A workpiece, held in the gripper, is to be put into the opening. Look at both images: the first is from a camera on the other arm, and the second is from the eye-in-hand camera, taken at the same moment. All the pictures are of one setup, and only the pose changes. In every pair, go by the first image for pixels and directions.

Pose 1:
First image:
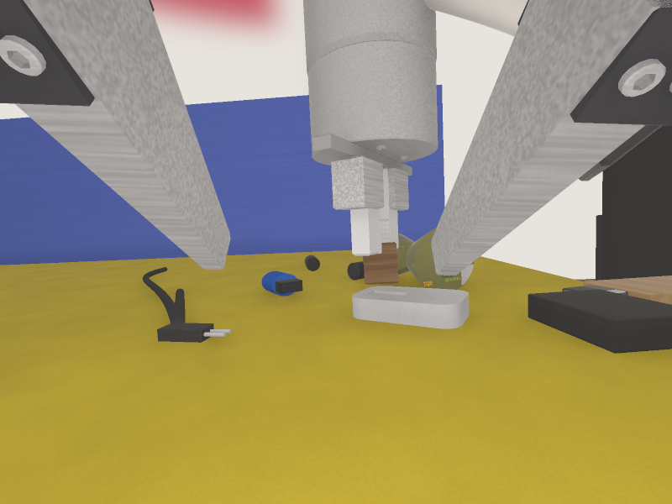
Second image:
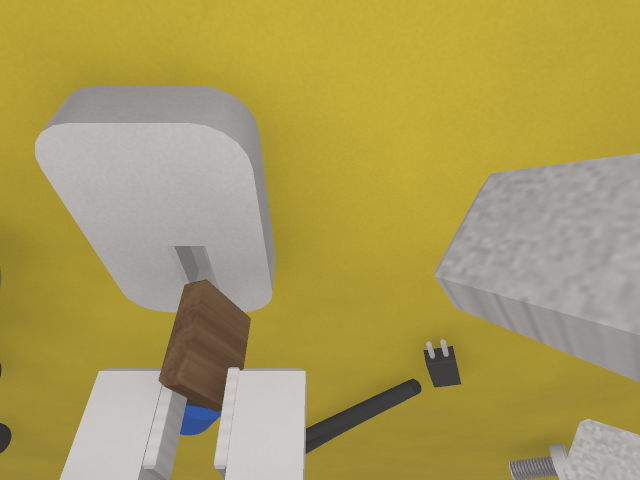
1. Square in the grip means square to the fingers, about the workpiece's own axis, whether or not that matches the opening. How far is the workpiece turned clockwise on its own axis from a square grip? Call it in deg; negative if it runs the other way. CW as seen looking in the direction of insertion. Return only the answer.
-23
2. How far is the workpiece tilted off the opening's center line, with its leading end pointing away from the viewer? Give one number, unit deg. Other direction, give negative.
-3
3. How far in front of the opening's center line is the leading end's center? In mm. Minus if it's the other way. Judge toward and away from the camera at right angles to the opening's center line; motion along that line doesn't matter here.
+6.1
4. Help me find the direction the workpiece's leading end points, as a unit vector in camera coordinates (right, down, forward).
[0.07, 1.00, 0.03]

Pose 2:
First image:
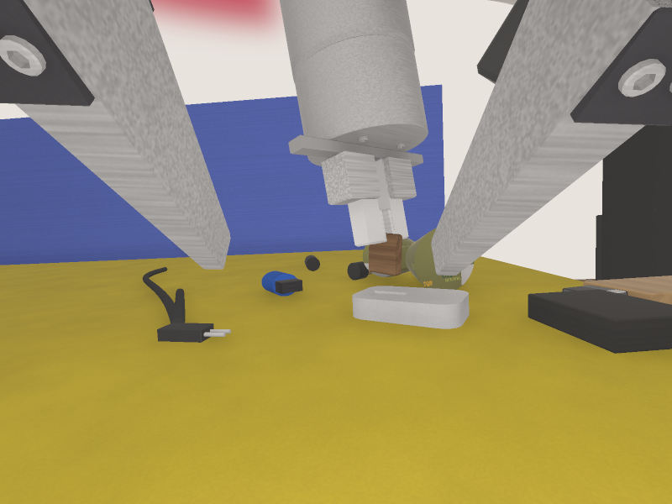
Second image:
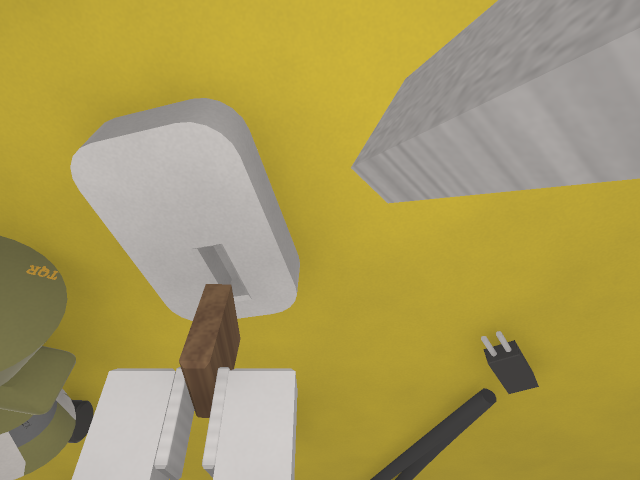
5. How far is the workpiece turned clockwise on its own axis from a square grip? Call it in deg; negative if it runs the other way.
0
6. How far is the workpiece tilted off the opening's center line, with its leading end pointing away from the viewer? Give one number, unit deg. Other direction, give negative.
+4
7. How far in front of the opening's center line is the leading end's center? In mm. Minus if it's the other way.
+3.0
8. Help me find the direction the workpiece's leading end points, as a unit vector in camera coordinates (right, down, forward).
[0.01, 0.99, 0.14]

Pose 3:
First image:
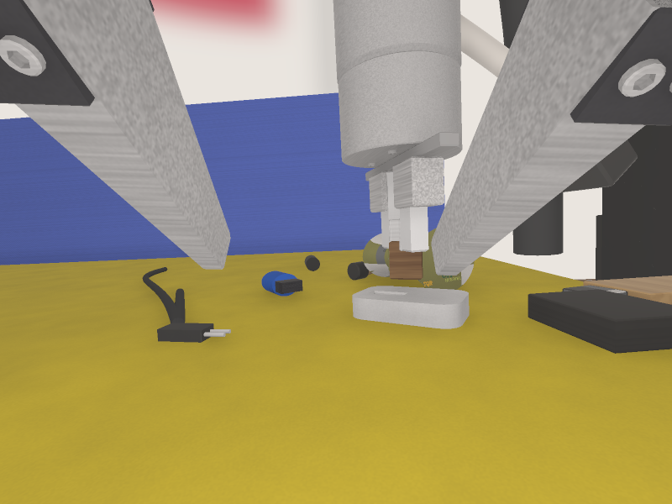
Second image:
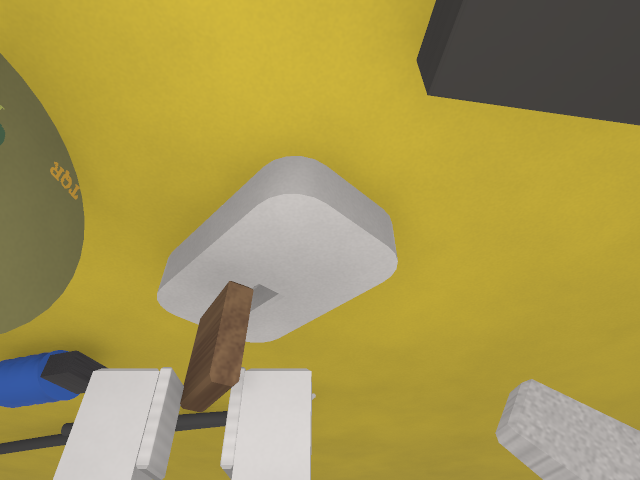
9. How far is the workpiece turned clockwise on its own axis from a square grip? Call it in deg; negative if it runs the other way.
+32
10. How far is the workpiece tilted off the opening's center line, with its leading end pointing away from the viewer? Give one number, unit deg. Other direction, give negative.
-1
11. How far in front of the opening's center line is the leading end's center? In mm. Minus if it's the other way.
-7.4
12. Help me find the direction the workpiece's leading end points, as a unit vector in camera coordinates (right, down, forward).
[0.04, 1.00, 0.05]

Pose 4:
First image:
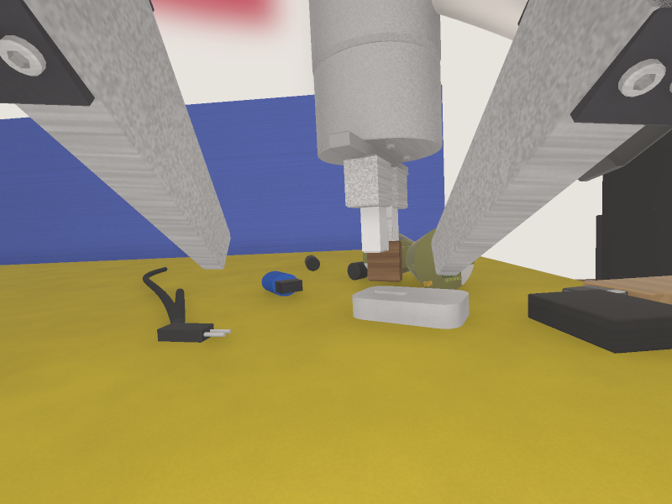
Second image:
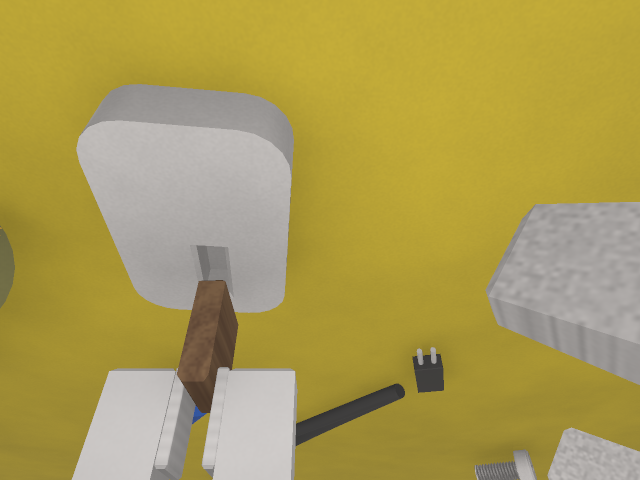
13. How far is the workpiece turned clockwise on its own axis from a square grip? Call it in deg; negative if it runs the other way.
0
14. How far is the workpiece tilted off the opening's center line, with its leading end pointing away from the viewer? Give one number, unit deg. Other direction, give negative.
0
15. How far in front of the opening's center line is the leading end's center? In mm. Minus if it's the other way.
+2.6
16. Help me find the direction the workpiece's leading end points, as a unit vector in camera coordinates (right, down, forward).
[0.04, 1.00, 0.08]

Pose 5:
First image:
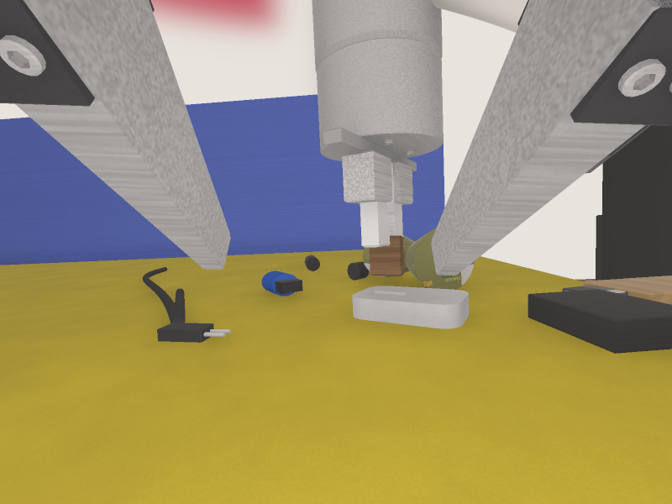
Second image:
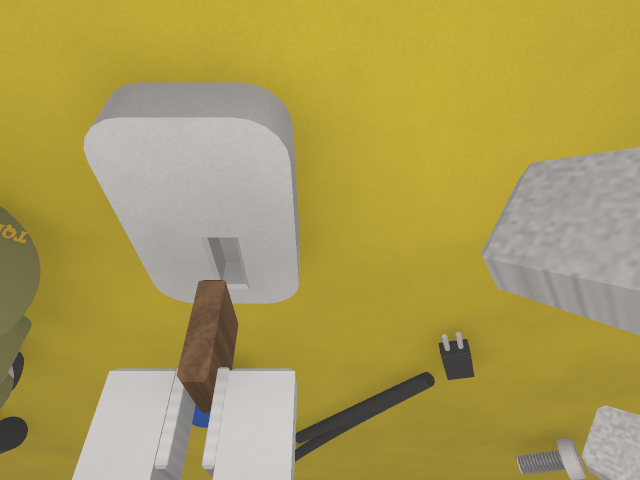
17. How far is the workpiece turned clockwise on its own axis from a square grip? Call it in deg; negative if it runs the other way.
0
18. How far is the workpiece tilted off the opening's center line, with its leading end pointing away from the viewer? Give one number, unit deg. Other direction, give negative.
0
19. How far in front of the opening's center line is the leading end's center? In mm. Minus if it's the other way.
0.0
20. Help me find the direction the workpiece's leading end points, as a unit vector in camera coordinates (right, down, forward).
[0.05, 1.00, 0.07]
